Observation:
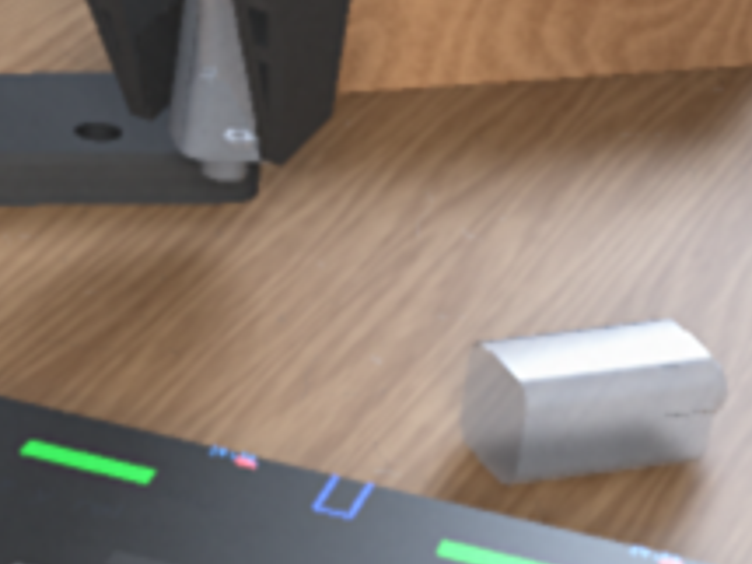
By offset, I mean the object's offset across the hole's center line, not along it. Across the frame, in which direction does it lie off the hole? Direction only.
right
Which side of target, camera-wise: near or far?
Near.
